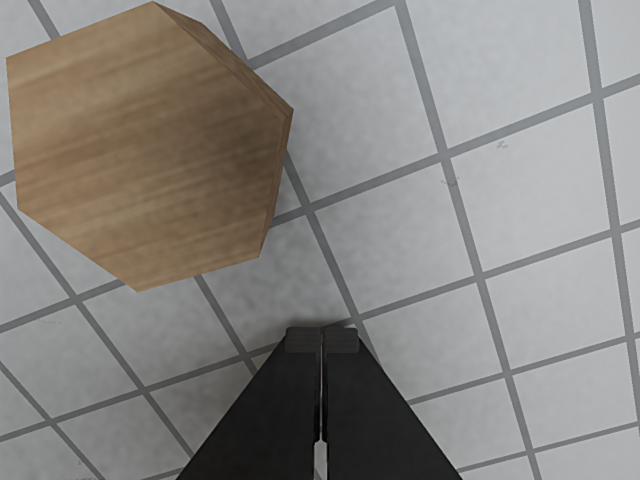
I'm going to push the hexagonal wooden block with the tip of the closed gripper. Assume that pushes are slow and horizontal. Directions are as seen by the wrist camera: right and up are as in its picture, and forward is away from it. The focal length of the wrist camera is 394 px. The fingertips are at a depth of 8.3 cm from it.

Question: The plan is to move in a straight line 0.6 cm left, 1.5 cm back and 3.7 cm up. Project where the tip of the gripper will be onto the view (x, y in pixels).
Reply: (286, 149)

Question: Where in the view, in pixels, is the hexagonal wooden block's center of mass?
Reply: (170, 153)

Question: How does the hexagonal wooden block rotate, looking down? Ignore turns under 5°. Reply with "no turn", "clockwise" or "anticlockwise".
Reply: anticlockwise
